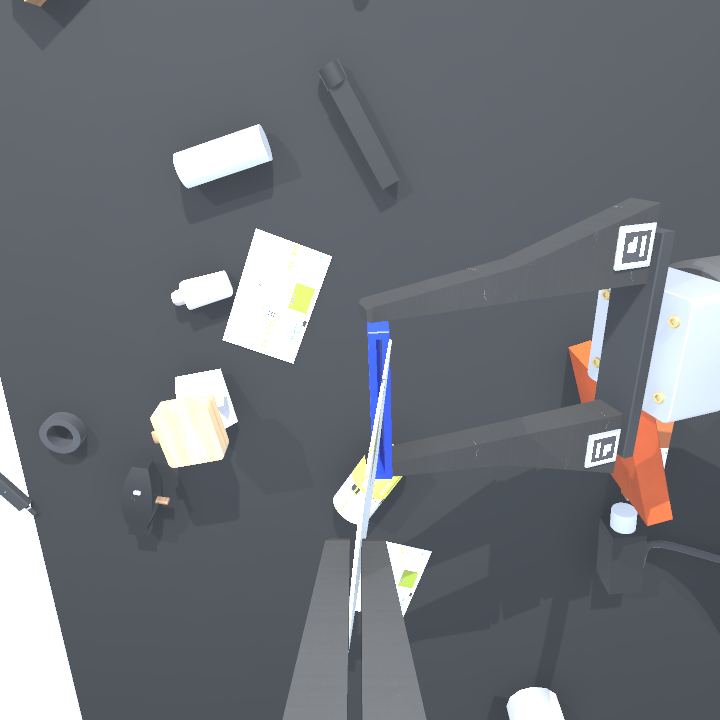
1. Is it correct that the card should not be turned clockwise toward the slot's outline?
Yes

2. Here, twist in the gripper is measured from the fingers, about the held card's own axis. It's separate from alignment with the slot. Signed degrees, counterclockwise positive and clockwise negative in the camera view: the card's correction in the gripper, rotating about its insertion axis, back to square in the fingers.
5°

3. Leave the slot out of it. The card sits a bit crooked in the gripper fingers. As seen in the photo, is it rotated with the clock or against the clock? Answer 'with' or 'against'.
with

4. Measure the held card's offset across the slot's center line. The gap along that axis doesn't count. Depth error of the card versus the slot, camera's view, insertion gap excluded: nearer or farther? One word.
nearer

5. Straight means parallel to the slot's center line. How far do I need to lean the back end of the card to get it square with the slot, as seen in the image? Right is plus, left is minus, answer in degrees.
7°

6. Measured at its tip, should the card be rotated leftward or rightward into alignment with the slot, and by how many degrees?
Leftward, 7°
